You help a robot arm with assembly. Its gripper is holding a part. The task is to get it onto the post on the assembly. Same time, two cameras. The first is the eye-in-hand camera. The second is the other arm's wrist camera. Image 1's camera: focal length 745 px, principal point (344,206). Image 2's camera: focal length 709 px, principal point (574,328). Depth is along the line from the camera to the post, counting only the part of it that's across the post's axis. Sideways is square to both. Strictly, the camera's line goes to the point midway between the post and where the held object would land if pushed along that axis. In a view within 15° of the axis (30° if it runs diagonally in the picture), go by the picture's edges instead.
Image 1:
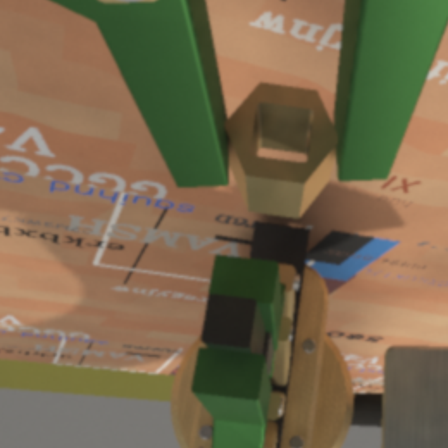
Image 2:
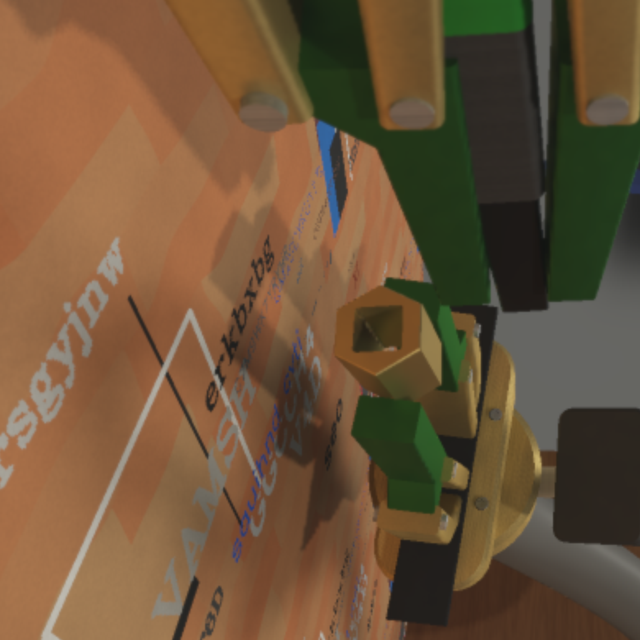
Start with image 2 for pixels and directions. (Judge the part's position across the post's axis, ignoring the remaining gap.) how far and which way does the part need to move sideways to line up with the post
30 mm right
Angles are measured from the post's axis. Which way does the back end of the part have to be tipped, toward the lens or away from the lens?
Away from the lens
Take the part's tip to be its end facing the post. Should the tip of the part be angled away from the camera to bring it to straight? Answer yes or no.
no
